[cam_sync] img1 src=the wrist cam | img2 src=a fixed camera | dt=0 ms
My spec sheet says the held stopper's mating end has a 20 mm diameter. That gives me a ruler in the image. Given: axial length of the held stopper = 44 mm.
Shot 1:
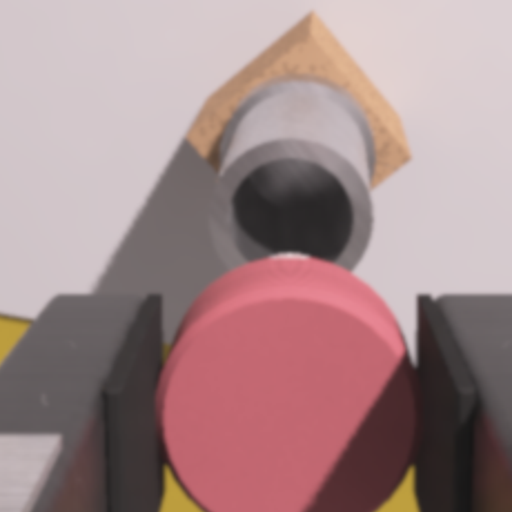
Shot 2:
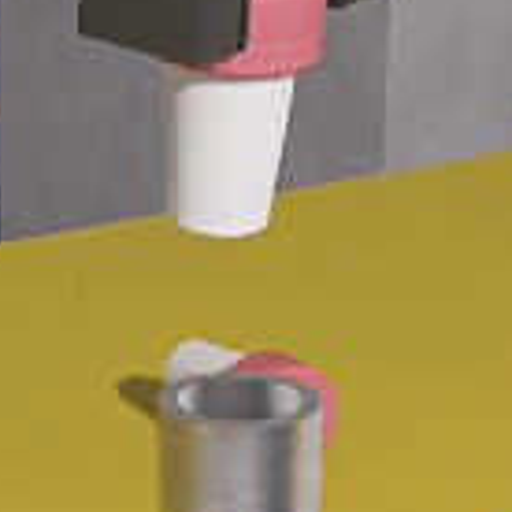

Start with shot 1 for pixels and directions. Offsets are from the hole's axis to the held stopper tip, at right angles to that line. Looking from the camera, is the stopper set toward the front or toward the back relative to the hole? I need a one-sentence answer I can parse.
It is set toward the back.
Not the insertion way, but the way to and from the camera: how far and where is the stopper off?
4 mm too far from the camera
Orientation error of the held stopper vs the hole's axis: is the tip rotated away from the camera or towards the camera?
Away
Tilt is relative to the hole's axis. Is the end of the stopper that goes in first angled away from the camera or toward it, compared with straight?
away
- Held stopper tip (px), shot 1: (289, 310)
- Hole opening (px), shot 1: (290, 219)
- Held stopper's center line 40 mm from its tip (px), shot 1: (289, 408)
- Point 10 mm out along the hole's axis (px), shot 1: (289, 236)
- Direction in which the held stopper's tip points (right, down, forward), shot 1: [0.00, -0.19, 0.98]
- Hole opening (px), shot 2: (240, 399)
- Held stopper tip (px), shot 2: (217, 216)
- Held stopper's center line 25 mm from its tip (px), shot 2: (229, 67)
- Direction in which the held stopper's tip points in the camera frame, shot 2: [-0.10, 0.90, 0.43]
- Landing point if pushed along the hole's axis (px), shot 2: (214, 394)
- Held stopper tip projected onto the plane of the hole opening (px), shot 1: (295, 246)
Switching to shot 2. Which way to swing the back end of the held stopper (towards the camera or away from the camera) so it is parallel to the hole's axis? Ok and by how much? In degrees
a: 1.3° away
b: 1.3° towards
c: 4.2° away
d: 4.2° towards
c
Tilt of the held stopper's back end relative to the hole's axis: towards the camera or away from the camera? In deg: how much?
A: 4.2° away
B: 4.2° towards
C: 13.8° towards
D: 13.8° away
B
